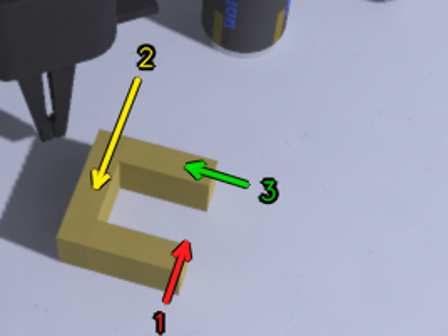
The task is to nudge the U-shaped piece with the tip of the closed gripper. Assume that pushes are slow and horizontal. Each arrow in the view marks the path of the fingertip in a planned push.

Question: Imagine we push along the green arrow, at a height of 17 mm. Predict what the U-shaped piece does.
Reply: It slides, and turns counterclockwise by about 20° (seen from above).
